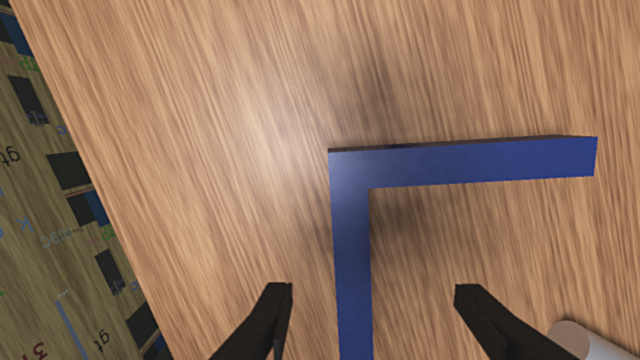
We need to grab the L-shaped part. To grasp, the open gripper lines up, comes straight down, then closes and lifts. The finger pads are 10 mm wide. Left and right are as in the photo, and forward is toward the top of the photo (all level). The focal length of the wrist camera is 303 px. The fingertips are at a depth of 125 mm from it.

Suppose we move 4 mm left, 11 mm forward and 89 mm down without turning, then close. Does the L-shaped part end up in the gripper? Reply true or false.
true

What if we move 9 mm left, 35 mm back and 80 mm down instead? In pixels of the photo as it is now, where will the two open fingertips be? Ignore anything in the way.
(294, 275) and (389, 275)

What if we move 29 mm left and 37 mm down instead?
(246, 254) and (370, 255)
